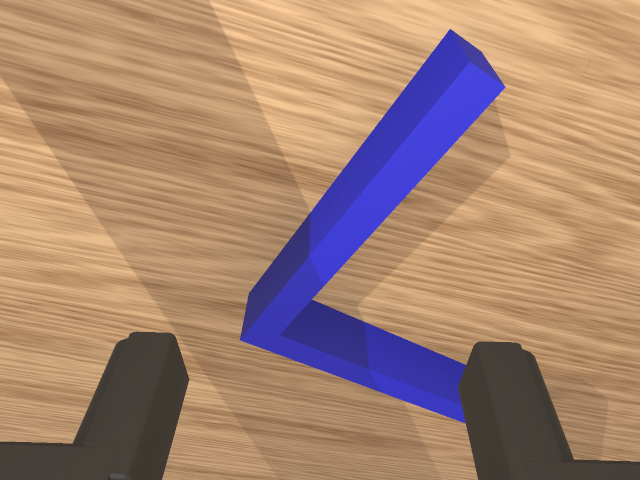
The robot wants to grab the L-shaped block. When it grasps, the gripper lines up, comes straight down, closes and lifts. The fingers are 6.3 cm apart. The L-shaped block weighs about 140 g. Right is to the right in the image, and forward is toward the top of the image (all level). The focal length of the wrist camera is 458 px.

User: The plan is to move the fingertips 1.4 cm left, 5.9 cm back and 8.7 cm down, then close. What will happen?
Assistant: It's held firmly, and lifts cleanly.
